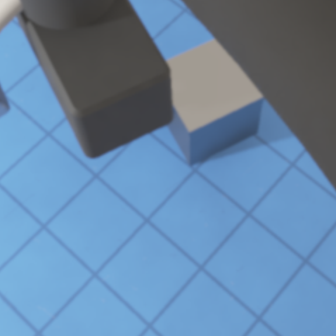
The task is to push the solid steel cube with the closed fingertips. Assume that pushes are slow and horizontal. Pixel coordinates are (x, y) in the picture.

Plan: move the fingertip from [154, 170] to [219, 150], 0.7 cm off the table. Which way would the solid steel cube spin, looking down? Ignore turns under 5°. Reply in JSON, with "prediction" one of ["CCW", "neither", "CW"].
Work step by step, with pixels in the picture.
In the picture, it goes mostly right.
The center of mass is at [206, 101]. Projected to the push's height, it's at [206, 115].
The push's line passes below the center of mass.
Pushing right, below the center of mass, turns it counterclockwise.
Answer: {"prediction": "CCW"}
